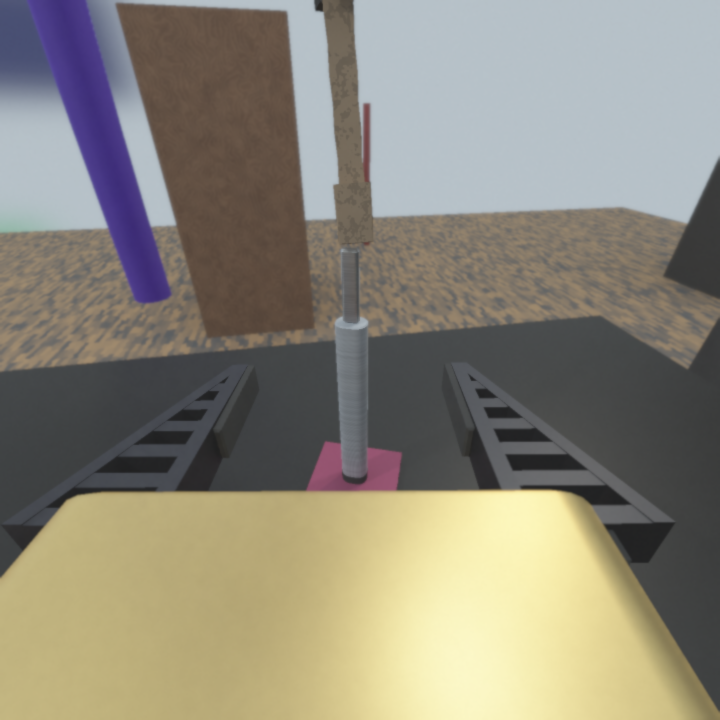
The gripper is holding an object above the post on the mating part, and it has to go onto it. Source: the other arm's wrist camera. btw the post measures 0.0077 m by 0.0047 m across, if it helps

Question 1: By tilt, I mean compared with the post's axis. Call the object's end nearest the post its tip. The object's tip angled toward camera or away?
toward

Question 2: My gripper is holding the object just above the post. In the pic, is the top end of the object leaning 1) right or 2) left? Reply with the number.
2

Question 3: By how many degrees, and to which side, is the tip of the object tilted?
4° to the right

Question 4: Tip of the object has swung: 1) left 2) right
2

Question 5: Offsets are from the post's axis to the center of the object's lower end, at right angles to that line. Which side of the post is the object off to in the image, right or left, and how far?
Right, 2.5 mm

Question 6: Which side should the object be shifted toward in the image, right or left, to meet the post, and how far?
Left, 2.5 mm
